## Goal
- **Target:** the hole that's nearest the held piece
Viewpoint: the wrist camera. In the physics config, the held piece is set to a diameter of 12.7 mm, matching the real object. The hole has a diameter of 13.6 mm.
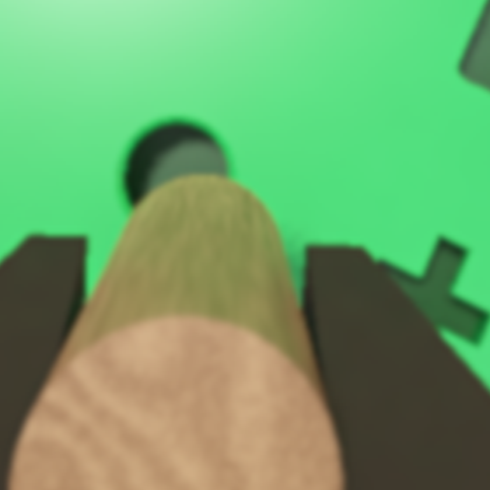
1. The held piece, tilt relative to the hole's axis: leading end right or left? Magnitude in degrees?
0°
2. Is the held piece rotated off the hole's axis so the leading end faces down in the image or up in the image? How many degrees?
0°
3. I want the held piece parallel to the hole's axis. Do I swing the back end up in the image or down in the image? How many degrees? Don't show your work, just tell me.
0°
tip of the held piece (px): [200, 261]
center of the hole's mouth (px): [175, 177]
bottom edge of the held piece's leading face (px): [199, 350]
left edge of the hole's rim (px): [121, 178]
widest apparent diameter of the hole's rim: 113 px
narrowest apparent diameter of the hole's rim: 107 px
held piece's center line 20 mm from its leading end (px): [194, 324]
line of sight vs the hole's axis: 7°
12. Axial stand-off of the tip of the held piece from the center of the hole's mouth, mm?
Hard to tell from nearly end-on: roughly 58 to 76 mm. A look from the side would help.
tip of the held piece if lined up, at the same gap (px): [149, 284]
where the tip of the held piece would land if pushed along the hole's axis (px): [206, 164]
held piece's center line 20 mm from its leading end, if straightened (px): [196, 326]
